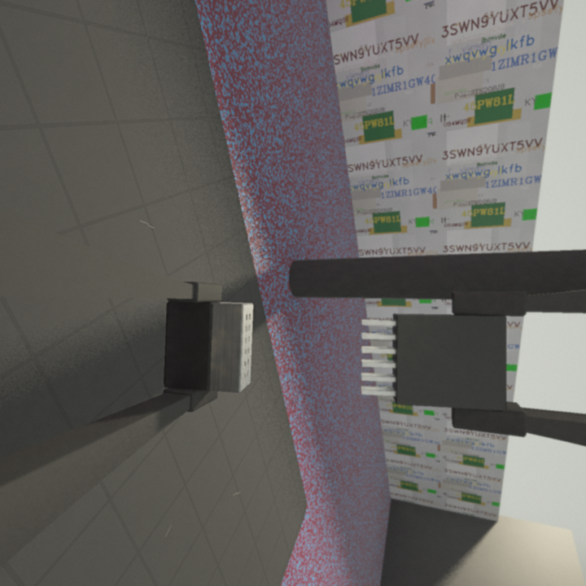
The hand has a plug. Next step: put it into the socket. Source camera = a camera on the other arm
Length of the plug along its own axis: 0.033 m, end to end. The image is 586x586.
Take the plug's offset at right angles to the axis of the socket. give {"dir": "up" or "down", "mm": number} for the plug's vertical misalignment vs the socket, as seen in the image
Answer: {"dir": "down", "mm": 1.1}

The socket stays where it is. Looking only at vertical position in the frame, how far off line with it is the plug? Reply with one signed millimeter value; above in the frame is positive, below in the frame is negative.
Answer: -1.1 mm

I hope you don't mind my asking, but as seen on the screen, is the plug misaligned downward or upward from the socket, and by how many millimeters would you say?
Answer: Downward, 1.1 mm

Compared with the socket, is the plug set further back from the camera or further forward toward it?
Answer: Further forward

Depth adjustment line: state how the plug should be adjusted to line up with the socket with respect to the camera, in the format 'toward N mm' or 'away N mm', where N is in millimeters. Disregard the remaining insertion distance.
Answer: away 12.0 mm

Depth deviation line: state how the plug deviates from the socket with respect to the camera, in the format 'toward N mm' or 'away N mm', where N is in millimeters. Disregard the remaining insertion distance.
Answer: toward 12.0 mm
